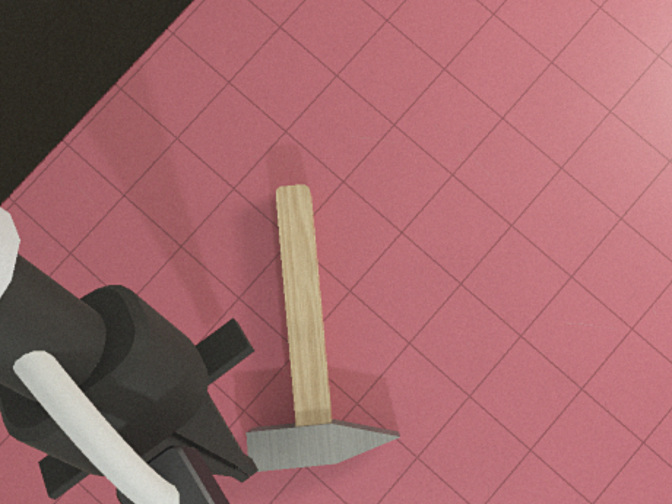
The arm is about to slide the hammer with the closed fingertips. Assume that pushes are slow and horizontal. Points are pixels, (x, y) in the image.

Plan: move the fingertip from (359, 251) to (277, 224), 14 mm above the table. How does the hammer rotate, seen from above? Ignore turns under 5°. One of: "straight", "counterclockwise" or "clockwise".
counterclockwise
